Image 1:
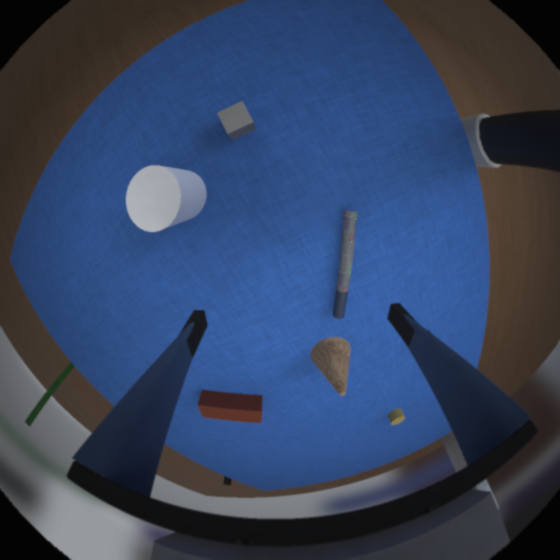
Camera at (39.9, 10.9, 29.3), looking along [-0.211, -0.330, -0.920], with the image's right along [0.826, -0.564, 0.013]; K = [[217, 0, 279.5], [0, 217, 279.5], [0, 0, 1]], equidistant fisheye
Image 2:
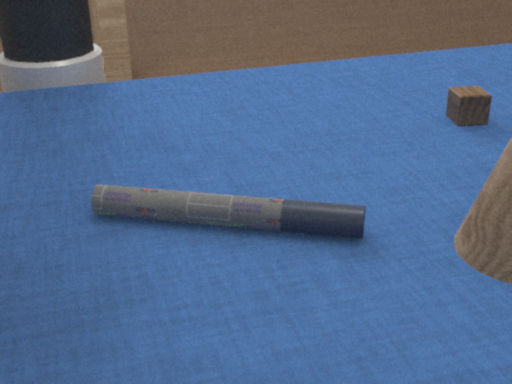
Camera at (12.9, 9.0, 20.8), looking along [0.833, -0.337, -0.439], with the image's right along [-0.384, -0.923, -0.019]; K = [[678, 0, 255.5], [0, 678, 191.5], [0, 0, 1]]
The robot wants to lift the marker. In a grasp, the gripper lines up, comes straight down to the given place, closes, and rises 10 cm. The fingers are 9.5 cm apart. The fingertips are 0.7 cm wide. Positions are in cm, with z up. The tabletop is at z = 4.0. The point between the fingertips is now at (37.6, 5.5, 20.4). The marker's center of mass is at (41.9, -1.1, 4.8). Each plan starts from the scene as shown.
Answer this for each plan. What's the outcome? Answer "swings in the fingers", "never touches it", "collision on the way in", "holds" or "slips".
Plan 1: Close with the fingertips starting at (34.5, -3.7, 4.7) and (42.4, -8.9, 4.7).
holds
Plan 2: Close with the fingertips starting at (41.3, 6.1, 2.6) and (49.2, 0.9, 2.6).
collision on the way in
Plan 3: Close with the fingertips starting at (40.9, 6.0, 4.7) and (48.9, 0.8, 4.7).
holds
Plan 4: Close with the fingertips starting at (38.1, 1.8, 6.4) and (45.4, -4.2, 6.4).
never touches it
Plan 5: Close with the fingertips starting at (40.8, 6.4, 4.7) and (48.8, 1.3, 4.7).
holds
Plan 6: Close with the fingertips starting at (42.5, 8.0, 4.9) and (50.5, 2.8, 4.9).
never touches it
